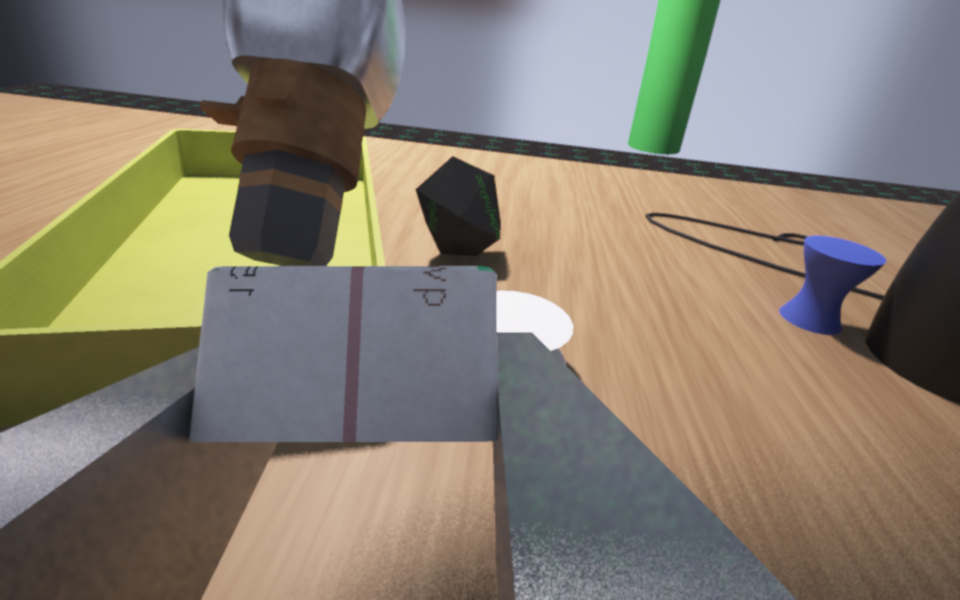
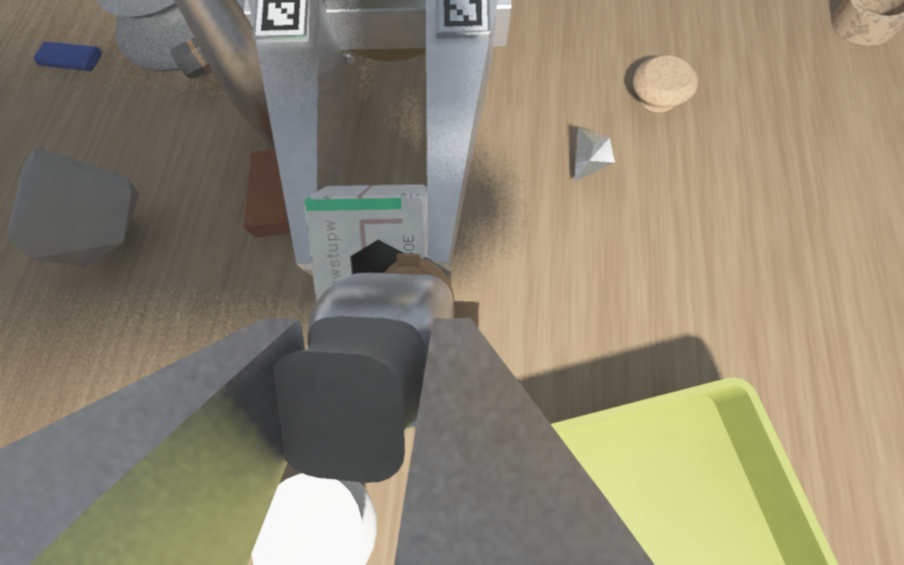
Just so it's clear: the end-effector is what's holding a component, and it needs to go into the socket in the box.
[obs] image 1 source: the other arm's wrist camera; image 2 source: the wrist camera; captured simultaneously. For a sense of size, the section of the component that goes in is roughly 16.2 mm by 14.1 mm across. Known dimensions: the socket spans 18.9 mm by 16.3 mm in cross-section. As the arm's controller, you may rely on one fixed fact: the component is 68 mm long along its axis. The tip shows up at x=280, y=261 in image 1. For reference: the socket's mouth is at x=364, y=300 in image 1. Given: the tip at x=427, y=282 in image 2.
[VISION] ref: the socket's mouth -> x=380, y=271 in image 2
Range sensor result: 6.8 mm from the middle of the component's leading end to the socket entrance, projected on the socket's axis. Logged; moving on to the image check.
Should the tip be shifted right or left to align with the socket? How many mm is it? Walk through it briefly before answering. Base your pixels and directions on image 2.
Tip at x=427, y=282, socket at x=380, y=271
Gap along the axis ≈ 6.8 mm
Pushed straight in, it lands at x=428, y=274
Its miss has a component of 46.9 px right
Scale that way ≈ 3.42 px/mm
Offset = 46.9 / 3.42 = 13.7 mm
=> left, 13.7 mm

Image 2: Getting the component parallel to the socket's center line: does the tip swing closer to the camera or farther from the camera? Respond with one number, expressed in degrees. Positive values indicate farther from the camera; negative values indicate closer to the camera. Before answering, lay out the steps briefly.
Tip at x=427, y=282
50 mm back along its center line: x=374, y=362
If it were straight, that would be at x=411, y=378
The difference has a component of 4.0 px closer to the camera
At about 4.83 px/mm, that's 4.0 / 4.83 = 0.8 mm
Its back end leans asin(0.8 / 50) = 1° that way, so its tip points farther from the camera
=> -1
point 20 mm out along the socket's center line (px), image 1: x=369, y=181
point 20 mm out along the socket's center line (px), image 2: x=368, y=297
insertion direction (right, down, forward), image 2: [0.01, -0.35, 0.94]
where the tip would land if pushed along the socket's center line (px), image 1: x=277, y=302
